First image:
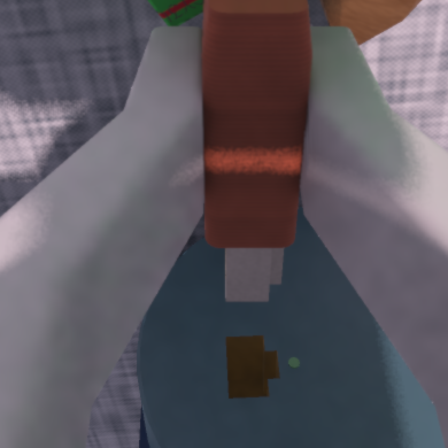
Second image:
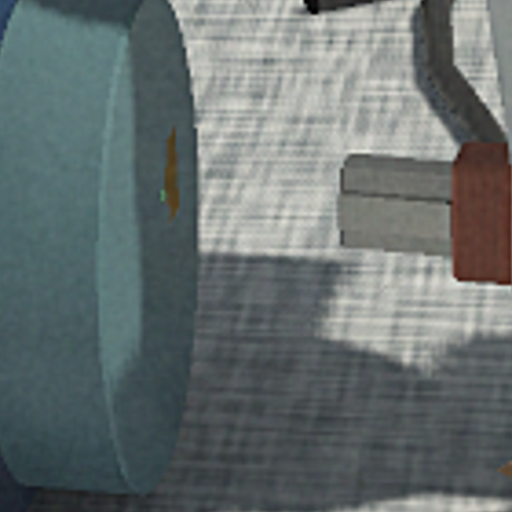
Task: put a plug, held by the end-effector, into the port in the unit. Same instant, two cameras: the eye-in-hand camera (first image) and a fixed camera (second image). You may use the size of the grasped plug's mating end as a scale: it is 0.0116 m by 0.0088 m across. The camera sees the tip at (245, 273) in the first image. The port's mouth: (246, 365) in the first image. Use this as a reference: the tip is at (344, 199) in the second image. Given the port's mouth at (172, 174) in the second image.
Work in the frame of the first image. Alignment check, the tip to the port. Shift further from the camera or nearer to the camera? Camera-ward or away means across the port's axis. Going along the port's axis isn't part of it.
Nearer
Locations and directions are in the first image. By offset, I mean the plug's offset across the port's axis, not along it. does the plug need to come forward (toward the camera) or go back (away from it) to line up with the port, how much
forward, 2.3 mm
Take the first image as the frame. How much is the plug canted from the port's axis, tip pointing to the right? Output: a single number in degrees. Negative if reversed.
-1
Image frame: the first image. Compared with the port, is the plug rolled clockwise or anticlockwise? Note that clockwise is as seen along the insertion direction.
Clockwise
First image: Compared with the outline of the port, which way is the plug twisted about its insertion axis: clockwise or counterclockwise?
It's twisted clockwise.
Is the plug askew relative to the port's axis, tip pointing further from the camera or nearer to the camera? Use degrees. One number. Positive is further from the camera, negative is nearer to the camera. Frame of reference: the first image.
-2
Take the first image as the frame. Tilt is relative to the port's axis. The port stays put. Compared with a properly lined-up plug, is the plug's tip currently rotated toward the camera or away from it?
The tip is rotated 2° toward the camera.
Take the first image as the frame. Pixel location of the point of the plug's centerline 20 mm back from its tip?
(249, 182)
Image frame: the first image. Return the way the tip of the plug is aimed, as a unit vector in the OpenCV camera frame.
[0.00, 0.80, 0.59]
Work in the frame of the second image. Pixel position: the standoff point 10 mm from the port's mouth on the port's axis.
(245, 178)
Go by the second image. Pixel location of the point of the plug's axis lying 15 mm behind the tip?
(457, 209)
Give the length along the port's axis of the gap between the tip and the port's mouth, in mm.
23.4
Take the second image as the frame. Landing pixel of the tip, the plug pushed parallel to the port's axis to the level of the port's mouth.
(173, 190)
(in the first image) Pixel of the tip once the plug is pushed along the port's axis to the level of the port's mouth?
(245, 353)
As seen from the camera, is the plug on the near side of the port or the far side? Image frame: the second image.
far
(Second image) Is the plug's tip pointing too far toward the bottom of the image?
No
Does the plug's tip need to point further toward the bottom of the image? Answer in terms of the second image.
Yes
